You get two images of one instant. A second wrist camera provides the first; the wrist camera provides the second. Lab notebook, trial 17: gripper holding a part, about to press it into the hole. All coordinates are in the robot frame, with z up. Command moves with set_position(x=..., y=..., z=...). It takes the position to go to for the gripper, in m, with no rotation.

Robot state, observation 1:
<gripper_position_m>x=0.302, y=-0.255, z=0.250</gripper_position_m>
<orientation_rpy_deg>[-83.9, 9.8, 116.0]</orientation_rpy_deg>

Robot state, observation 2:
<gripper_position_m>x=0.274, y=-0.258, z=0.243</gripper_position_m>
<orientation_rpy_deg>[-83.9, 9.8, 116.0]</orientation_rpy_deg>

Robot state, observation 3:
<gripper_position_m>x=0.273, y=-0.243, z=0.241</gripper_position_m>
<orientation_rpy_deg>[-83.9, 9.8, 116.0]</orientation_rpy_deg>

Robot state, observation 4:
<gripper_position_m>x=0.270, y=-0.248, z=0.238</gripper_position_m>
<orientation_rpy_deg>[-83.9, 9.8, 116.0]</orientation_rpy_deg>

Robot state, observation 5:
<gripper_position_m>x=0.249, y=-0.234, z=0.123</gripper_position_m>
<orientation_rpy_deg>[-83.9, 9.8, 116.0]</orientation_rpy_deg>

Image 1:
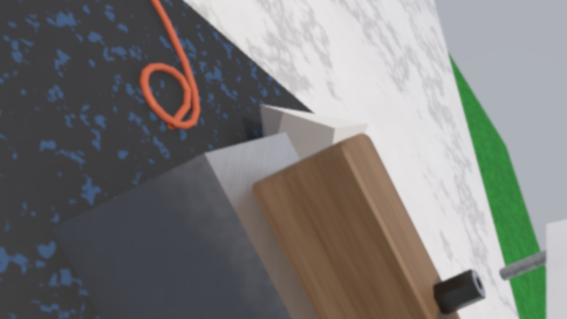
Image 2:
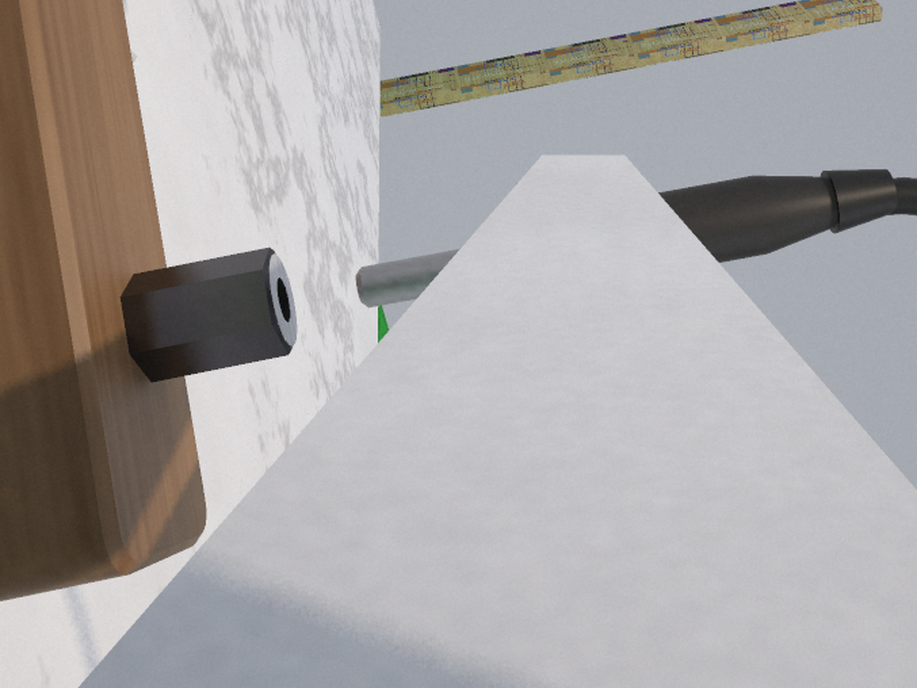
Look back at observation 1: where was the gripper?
x=0.302, y=-0.255, z=0.250
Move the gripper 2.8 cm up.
set_position(x=0.249, y=-0.234, z=0.151)
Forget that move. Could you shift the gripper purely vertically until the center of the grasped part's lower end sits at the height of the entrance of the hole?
set_position(x=0.249, y=-0.234, z=0.116)
